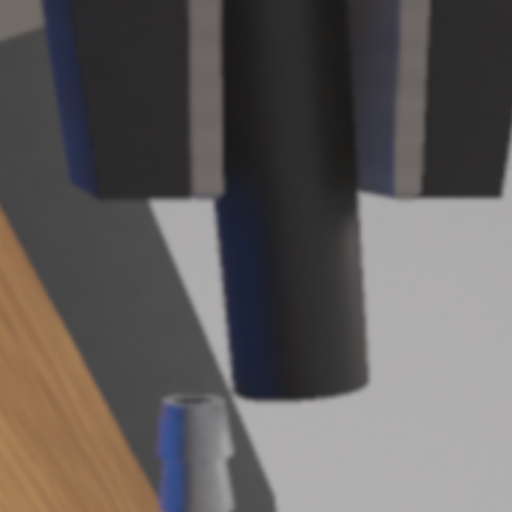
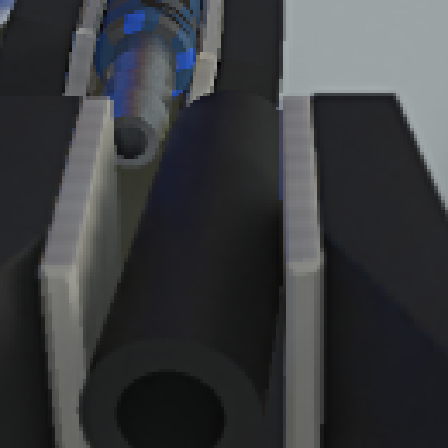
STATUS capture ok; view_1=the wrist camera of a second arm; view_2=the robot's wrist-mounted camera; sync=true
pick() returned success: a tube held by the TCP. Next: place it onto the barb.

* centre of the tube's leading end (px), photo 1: (301, 389)
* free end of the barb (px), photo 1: (193, 400)
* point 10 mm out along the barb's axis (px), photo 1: (189, 267)
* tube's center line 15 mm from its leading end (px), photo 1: (285, 189)
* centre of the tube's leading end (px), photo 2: (233, 150)
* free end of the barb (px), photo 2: (129, 141)
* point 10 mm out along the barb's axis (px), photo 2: (118, 197)
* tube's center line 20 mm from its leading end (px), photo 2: (206, 266)
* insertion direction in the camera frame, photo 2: [-0.05, -0.42, 0.91]
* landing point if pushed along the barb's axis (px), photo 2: (233, 147)
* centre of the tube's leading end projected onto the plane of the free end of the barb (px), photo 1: (301, 397)

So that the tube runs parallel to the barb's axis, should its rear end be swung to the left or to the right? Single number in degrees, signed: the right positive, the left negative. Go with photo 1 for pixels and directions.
5

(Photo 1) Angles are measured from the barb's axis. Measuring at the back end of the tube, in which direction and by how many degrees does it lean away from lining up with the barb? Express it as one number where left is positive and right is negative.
+5°

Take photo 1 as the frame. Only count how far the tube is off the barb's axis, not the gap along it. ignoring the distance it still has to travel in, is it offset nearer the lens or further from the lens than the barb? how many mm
further from the lens, 1.2 mm

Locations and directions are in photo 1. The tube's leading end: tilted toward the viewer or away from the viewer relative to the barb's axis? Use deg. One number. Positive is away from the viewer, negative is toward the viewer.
0

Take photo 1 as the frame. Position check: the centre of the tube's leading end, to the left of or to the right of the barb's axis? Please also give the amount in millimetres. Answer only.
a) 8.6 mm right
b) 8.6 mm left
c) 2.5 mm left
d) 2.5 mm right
a
